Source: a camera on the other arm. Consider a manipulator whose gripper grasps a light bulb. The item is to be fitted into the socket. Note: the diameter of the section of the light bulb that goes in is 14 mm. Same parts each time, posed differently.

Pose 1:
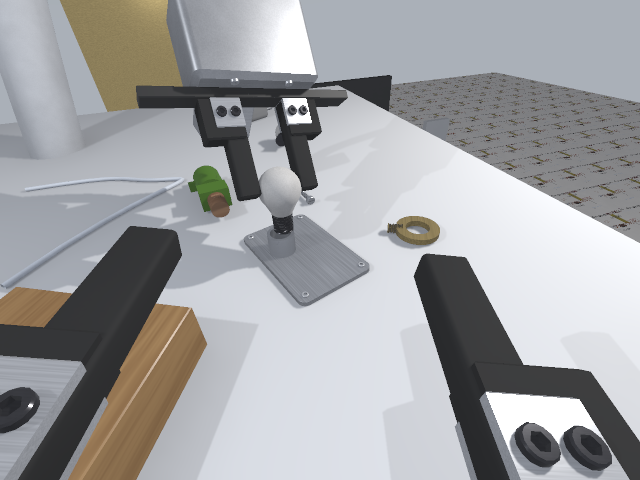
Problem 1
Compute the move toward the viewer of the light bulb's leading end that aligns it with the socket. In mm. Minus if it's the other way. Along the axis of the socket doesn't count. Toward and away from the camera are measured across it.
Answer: -1.2
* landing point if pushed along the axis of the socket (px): [284, 233]

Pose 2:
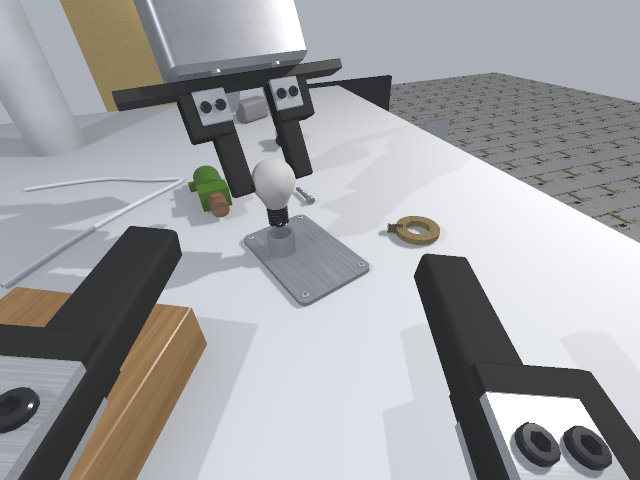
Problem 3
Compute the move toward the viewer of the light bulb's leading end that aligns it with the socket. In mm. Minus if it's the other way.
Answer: 0.0
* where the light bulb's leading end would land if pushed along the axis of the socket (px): [280, 232]

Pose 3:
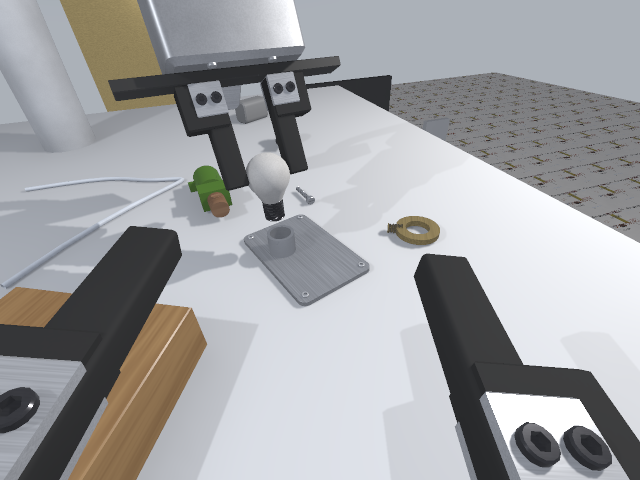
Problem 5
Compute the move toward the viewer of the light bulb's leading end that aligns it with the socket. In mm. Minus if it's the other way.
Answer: 4.0
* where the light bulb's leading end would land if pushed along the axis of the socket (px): [277, 229]
